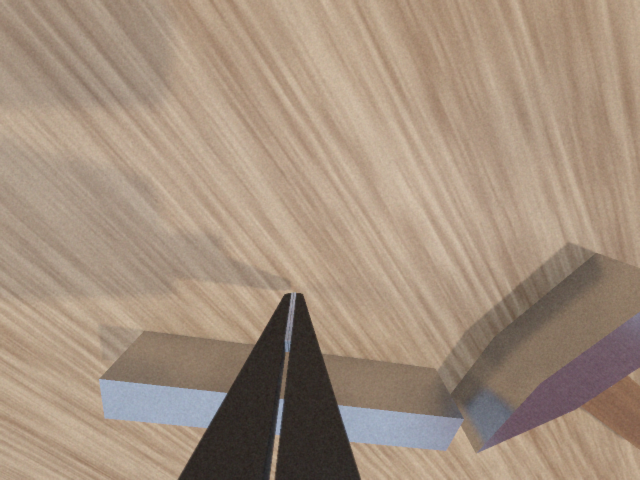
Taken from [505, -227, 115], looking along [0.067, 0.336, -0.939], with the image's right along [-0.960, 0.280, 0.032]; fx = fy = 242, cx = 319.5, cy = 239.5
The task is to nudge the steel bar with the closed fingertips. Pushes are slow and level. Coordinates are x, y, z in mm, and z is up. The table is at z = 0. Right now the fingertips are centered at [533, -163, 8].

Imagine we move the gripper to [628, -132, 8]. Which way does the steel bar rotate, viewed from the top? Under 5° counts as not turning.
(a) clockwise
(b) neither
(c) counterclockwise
c
